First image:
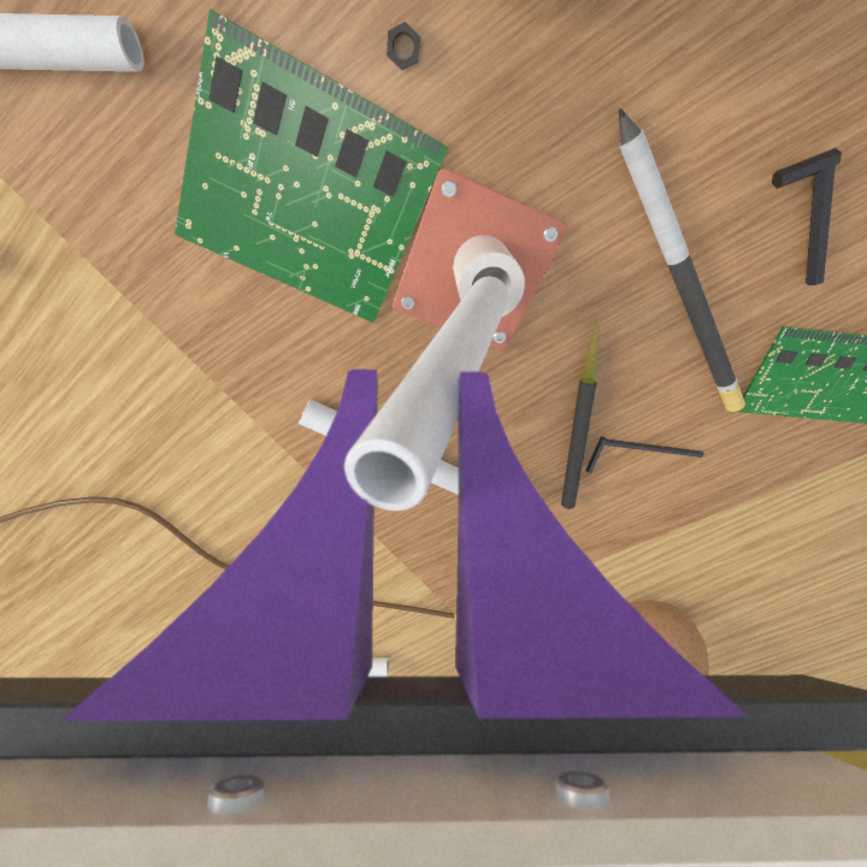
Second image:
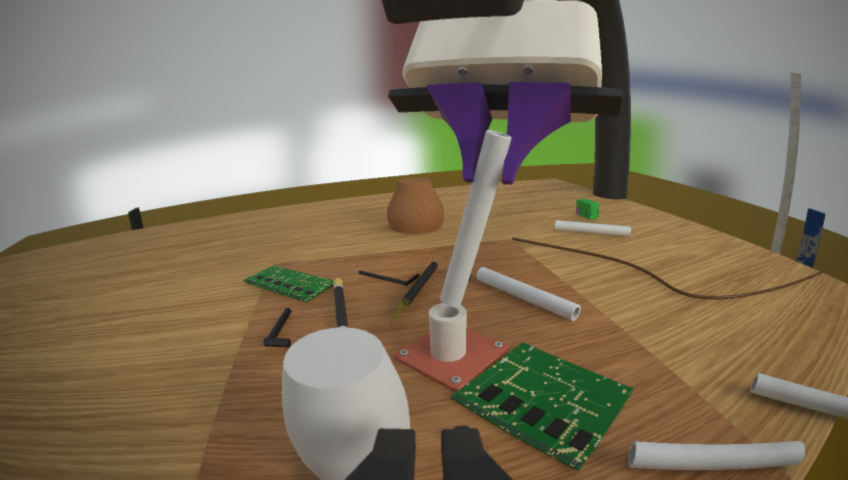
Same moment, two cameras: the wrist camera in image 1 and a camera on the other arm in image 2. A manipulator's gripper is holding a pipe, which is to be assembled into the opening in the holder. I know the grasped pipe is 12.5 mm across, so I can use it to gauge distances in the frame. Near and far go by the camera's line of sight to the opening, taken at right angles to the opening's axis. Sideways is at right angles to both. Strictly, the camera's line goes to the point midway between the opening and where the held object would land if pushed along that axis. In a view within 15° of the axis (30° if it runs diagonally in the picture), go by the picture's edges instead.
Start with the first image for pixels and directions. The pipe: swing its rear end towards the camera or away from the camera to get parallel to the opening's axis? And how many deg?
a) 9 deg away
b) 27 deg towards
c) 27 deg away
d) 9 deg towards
a
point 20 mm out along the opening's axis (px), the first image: x=500, y=307
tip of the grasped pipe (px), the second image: x=450, y=300
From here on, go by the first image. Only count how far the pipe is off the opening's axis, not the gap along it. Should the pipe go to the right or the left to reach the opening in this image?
The right
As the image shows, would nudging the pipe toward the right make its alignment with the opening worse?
No
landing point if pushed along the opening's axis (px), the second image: x=450, y=311
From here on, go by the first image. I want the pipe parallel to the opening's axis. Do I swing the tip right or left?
left
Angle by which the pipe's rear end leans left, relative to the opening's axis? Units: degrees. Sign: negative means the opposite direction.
13
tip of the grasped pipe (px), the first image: x=489, y=296
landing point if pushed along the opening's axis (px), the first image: x=486, y=289
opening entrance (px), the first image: x=491, y=287
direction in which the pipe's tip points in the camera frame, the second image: [-0.22, 0.87, 0.44]
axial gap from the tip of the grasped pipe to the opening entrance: 8 mm
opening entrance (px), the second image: x=447, y=311
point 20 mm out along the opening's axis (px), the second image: x=447, y=281
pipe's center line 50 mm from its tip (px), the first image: x=456, y=354
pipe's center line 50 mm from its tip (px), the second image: x=473, y=222
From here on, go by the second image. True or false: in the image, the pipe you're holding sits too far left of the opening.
False
